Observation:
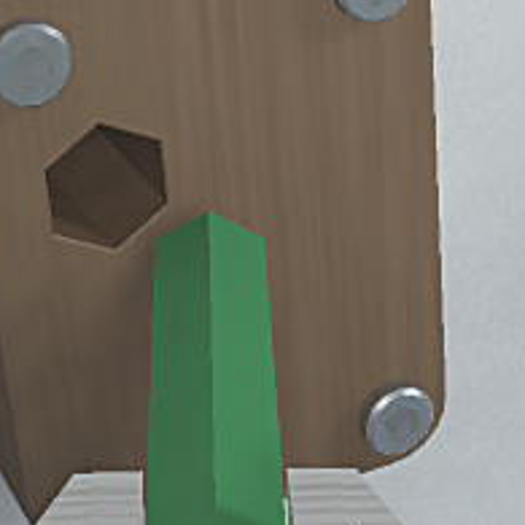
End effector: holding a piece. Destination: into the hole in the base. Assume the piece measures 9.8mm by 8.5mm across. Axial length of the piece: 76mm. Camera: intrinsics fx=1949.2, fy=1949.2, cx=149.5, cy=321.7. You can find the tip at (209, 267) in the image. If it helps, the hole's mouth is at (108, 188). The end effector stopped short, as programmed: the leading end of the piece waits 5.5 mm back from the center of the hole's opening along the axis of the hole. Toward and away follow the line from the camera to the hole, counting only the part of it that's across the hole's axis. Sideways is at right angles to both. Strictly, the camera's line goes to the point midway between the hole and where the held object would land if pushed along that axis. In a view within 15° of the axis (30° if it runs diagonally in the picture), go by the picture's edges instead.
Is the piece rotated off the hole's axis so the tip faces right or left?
Right
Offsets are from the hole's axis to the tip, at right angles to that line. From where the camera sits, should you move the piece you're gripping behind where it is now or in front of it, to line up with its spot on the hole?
In front
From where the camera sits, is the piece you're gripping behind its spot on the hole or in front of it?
Behind
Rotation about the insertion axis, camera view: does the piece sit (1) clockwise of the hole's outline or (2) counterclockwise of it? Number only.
1
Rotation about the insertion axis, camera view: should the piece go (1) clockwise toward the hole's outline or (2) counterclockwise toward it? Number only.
2
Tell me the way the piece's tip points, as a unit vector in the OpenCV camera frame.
[0.02, -0.47, 0.88]
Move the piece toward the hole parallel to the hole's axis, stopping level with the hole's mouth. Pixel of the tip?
(184, 239)
